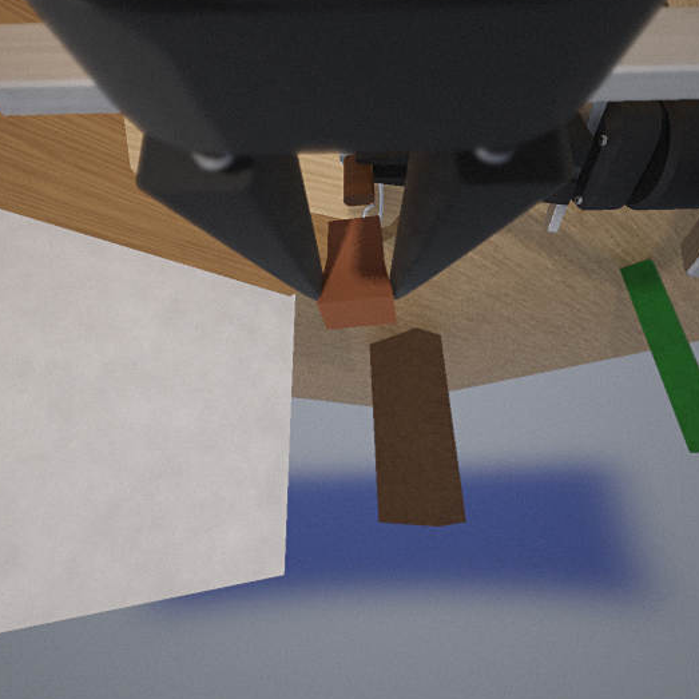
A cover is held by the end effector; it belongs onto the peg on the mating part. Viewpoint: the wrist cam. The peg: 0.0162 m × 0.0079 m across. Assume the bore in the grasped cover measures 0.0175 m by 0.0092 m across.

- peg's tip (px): (359, 201)
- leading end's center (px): (355, 229)
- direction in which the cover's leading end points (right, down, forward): [-0.02, -0.78, 0.63]
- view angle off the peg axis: 39°
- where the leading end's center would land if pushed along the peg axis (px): (355, 197)

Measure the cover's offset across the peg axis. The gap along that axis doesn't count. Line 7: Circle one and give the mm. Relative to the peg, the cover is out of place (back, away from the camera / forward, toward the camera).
Forward, toward the camera, 2.5 mm

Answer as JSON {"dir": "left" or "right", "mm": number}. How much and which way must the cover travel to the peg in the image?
{"dir": "right", "mm": 1.9}

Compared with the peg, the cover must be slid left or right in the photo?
Right

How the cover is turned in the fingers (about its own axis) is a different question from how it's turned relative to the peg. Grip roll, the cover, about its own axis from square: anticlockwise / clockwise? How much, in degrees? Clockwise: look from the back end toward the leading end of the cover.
anticlockwise, 8°

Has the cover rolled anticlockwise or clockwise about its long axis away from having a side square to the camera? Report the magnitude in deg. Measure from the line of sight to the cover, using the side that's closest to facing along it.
anticlockwise, 7°

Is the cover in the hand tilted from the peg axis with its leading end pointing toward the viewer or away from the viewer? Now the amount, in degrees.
toward, 1°
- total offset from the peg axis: 3.2 mm
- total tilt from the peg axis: 1°
